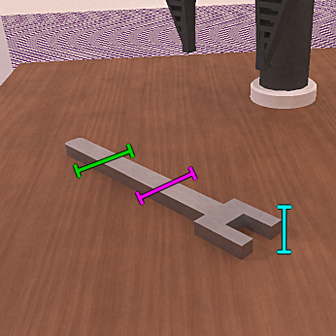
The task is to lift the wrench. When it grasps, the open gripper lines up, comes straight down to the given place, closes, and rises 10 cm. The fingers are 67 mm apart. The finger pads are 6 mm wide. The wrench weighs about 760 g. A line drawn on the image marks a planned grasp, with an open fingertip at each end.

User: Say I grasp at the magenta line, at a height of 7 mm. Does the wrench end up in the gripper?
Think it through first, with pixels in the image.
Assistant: Open fingertips: (139, 197) and (192, 173)
Way in: clear.
The fingers overlap it by 6 mm from their tips.
Width at the pads: 22 mm
Once gripped, the pads press on it head-on.
Weight: about 760 g
Center of mass: (160, 188), 0 mm horizontally from the middle of where it's gripped
The pads can hold that.
Answer: Yes.
